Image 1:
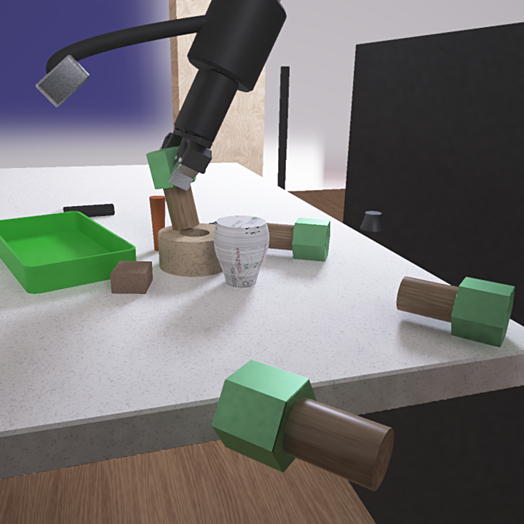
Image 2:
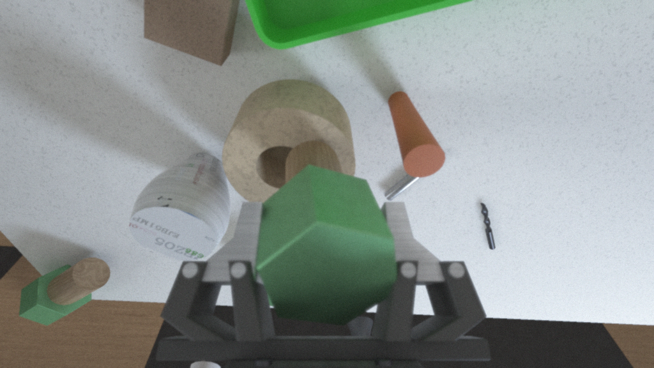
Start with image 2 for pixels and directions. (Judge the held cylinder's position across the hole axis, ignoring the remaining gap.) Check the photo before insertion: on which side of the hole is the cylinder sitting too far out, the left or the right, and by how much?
The right, 15.0 mm
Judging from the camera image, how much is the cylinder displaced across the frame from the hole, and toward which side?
15.0 mm toward the right
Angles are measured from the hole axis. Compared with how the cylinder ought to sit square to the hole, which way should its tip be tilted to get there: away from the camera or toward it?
Toward it
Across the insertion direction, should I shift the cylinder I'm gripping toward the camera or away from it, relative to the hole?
I should shift it away from the camera.
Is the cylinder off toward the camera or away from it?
toward
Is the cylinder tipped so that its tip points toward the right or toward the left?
Its tip points toward the left.
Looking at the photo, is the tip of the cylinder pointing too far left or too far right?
It's pointing too far left.
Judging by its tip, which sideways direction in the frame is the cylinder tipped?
Left
